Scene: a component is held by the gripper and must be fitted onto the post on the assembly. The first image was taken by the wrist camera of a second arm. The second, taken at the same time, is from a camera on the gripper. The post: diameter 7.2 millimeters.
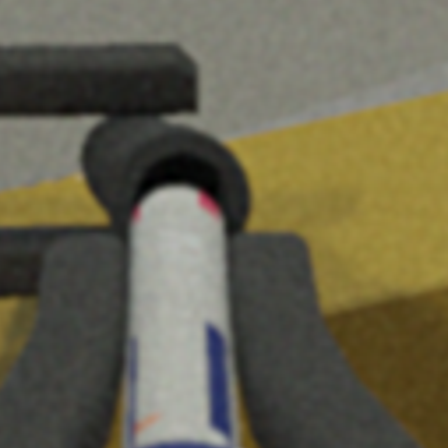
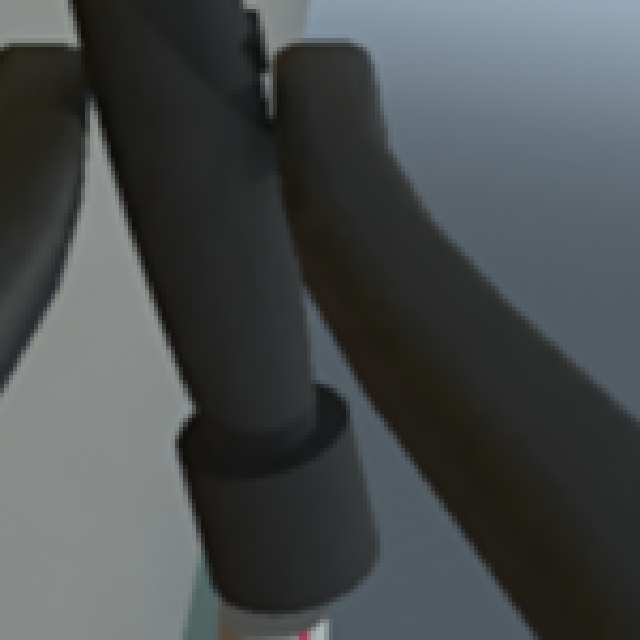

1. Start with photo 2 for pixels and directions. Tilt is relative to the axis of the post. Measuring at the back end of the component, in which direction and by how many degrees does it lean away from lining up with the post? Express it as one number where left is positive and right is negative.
+12°
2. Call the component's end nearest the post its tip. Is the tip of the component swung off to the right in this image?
Yes.
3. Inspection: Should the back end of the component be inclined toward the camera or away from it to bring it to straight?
The back end should be inclined 7° away from the camera.
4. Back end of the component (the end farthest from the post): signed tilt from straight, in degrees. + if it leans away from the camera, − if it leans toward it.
-7°
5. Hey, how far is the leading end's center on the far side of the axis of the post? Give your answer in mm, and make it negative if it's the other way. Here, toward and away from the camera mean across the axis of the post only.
0.5
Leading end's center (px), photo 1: (182, 200)
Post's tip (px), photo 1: (177, 231)
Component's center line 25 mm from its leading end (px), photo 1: (151, 177)
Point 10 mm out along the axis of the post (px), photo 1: (176, 193)
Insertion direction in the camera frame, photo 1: [0.01, 0.25, -0.97]
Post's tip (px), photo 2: (272, 610)
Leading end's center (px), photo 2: (295, 563)
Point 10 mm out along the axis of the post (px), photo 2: (273, 470)
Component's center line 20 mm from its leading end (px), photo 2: (230, 300)
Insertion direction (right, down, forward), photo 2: [0.00, 0.97, 0.26]
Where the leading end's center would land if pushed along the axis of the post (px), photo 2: (295, 606)
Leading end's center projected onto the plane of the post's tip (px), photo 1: (182, 212)
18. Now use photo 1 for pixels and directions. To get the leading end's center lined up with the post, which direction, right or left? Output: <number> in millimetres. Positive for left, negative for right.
0.5
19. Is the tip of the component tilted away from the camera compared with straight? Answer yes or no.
no
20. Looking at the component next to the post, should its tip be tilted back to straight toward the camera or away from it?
Its tip should be tilted back away from the camera.
